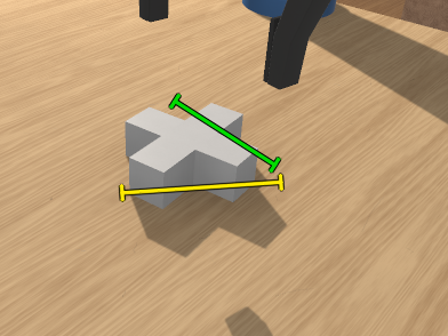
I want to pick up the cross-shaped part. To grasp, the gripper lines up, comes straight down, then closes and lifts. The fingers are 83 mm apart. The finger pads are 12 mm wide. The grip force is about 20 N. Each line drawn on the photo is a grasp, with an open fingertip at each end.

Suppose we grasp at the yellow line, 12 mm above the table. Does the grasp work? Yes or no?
No
